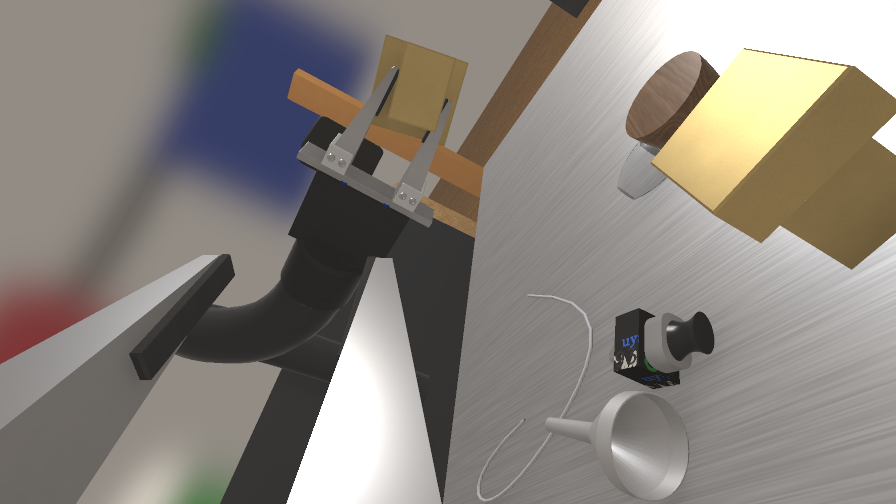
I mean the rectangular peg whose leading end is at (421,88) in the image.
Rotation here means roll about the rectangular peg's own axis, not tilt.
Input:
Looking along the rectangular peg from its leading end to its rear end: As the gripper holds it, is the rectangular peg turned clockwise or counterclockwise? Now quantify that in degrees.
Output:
Counterclockwise, 13°

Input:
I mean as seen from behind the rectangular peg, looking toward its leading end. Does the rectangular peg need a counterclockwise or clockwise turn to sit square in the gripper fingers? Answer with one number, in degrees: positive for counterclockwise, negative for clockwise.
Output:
13
